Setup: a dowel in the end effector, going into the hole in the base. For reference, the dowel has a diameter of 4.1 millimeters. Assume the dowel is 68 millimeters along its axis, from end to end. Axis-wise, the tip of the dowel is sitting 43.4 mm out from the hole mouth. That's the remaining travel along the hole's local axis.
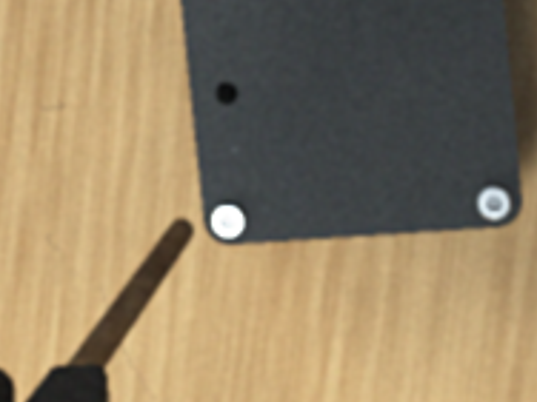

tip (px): [181, 230]
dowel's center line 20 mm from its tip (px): [143, 284]
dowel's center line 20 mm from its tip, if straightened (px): [143, 284]
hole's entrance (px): [226, 93]
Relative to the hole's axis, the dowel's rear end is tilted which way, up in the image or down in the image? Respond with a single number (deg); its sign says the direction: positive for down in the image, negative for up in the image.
0
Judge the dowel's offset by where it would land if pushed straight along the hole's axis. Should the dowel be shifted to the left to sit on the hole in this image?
Yes
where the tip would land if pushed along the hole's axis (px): [240, 148]
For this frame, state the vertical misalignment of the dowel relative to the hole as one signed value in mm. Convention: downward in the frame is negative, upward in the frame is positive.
-10.9 mm
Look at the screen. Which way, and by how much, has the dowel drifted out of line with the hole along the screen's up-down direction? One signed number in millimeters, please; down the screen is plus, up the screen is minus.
+10.9 mm
